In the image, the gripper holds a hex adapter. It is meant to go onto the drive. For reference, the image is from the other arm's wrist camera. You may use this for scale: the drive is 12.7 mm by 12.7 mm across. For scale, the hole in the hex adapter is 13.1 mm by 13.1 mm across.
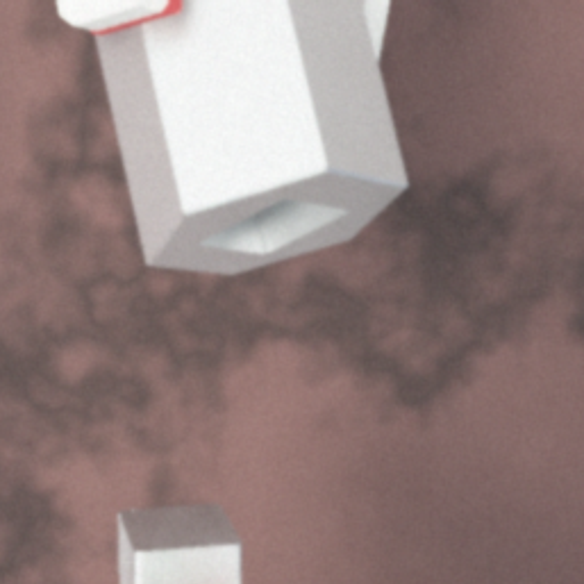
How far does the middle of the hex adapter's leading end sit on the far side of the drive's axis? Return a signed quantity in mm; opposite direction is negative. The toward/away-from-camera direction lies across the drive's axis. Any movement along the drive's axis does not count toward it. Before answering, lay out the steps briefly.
Leading end at x=274, y=228, drive at x=178, y=526
Gap along the axis ≈ 32.5 mm
Pushed straight on, it lands at x=266, y=487
Its miss has a component of 40.9 px farther from the camera
Scale that way ≈ 3.12 px/mm
Offset = 40.9 / 3.12 = 13.1 mm
Final answer: 13.1

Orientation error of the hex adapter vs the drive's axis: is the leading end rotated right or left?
right

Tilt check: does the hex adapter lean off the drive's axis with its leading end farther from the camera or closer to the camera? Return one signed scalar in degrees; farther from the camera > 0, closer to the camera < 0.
-29

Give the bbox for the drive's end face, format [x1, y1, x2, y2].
[117, 502, 243, 553]

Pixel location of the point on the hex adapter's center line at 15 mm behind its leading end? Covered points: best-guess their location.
x=245, y=108

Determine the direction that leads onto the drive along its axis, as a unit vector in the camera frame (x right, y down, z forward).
[0.03, 0.92, 0.40]

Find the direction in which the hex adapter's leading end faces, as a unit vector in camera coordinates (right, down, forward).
[0.21, 0.97, -0.11]

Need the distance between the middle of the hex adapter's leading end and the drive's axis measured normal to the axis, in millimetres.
16.9
